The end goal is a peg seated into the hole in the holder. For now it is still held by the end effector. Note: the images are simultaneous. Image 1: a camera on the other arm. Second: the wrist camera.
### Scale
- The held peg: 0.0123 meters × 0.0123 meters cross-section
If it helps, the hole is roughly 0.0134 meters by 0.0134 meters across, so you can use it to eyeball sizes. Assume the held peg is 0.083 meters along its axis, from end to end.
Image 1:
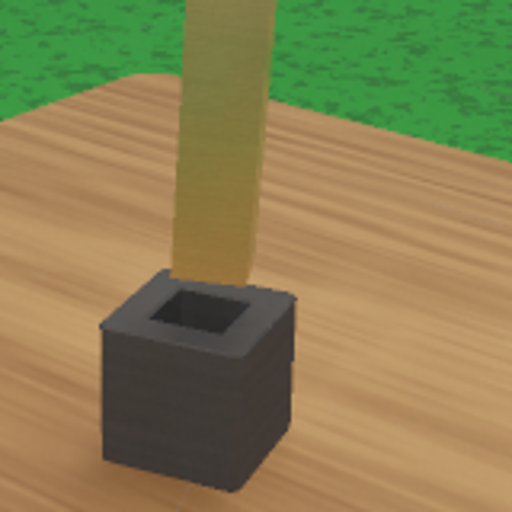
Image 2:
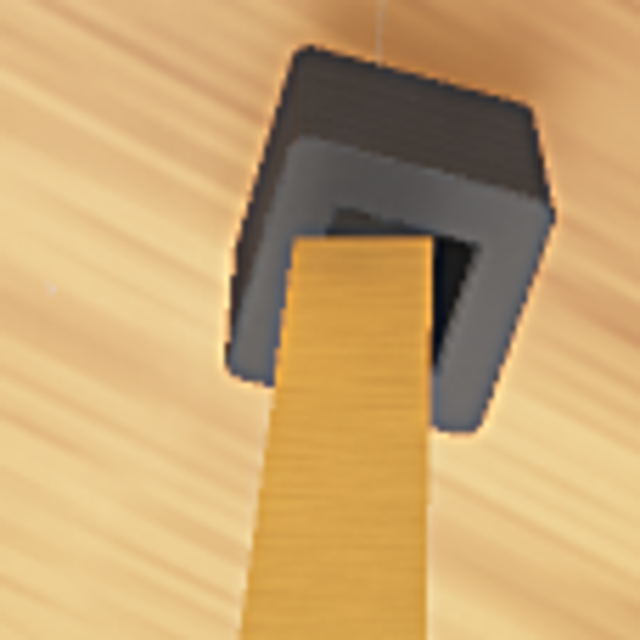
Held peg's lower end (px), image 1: [213, 266]
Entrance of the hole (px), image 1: [200, 308]
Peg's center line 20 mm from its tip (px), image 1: [221, 150]
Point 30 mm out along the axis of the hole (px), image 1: [203, 138]
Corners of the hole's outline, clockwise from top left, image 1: [147, 317], [180, 286], [252, 300], [220, 332]
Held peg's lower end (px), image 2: [363, 300]
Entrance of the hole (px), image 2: [387, 292]
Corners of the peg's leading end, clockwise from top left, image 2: [294, 237], [432, 239], [429, 363], [295, 360]
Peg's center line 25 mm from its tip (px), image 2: [353, 429]
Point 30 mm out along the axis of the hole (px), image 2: [395, 442]
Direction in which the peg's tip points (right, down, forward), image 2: [0.04, -0.42, 0.91]
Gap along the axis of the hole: 9.6 mm
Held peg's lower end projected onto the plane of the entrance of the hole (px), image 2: [361, 258]
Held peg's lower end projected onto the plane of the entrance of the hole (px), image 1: [212, 319]
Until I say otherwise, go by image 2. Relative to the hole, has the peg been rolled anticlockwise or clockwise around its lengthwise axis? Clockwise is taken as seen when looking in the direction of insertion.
Anticlockwise
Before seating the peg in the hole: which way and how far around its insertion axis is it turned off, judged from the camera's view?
counterclockwise 16.0°
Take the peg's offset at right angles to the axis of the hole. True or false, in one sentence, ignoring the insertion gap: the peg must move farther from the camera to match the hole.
True, it must move farther from the camera.
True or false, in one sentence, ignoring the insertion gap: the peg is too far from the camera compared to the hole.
False, it is not too far from the camera.
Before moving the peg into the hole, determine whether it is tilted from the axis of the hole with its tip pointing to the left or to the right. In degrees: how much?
2.5° right
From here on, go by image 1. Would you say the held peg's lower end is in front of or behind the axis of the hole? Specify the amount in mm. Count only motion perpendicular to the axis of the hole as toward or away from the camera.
3.9 mm in front
